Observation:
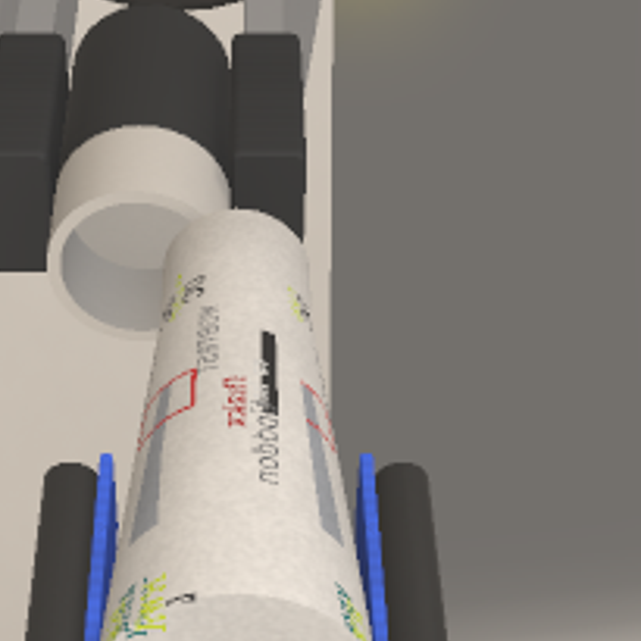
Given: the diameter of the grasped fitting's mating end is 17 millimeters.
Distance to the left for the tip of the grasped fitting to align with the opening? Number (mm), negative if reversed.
11
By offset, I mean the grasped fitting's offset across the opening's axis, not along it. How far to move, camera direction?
3 mm away from the camera.
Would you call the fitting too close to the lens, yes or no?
Yes
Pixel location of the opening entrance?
[138, 269]
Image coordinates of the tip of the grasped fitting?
[236, 266]
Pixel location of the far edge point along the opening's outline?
[138, 330]
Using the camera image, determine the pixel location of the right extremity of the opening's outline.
[217, 272]
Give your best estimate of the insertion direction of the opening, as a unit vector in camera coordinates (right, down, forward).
[0.00, -0.73, 0.69]
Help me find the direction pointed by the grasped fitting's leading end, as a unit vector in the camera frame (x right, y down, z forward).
[0.00, -0.73, 0.69]
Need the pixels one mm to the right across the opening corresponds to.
8.4
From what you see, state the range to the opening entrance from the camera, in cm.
19.5 cm
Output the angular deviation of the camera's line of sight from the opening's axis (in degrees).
37 degrees
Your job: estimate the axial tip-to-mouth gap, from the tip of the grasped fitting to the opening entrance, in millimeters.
3 mm
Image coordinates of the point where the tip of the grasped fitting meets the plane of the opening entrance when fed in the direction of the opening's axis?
[236, 251]
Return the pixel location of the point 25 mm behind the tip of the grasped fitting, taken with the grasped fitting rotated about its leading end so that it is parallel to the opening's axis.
[236, 409]
